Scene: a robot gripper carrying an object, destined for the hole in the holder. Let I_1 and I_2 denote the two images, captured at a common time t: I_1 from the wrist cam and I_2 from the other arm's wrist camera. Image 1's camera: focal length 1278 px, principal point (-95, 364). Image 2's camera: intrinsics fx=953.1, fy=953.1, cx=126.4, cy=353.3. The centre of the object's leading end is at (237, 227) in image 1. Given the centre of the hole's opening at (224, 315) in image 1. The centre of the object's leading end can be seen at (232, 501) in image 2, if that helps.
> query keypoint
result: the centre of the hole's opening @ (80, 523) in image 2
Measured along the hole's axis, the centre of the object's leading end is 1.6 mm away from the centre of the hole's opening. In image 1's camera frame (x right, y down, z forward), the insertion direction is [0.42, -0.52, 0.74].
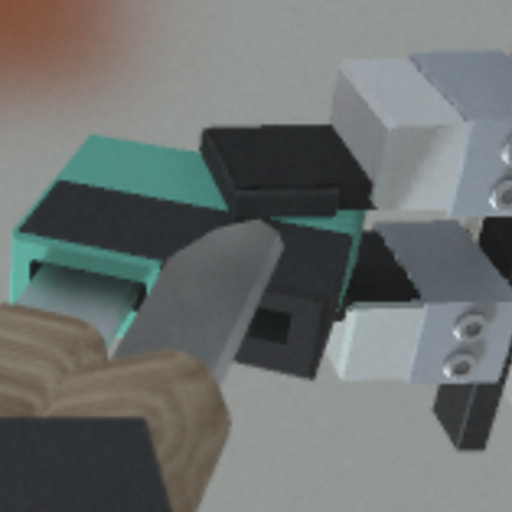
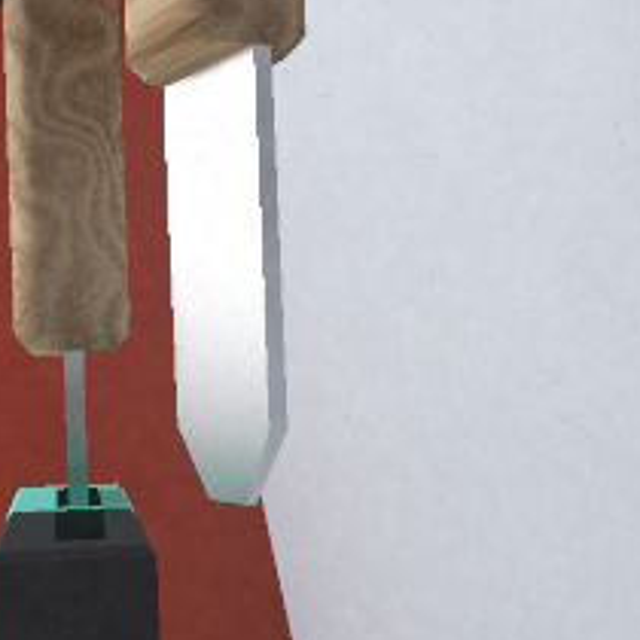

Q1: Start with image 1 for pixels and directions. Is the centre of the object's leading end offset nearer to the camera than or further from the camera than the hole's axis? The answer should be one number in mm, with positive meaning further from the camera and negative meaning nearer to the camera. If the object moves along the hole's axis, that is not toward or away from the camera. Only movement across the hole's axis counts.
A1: -15.8
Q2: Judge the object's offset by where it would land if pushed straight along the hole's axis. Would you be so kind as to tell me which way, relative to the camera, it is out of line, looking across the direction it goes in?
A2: Toward the camera
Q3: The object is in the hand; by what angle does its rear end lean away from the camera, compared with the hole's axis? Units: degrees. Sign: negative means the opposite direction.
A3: 0
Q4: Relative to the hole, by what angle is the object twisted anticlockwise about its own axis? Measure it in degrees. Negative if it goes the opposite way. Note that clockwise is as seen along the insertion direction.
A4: 27
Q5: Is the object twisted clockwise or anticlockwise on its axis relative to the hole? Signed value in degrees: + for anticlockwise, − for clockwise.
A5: 27
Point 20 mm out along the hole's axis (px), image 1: (192, 383)
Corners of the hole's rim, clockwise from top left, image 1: (164, 287), (291, 314), (286, 345), (161, 317)
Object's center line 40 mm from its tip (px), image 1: (164, 369)
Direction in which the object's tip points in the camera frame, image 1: [0.42, -0.52, 0.74]
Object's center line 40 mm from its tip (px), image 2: (216, 131)
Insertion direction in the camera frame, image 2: [0.04, 1.00, -0.02]
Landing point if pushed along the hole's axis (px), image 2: (233, 516)
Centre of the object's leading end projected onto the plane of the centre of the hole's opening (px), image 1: (240, 222)
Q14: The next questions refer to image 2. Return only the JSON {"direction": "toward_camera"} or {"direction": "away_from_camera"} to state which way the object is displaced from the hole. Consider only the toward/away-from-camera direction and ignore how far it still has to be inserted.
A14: {"direction": "away_from_camera"}
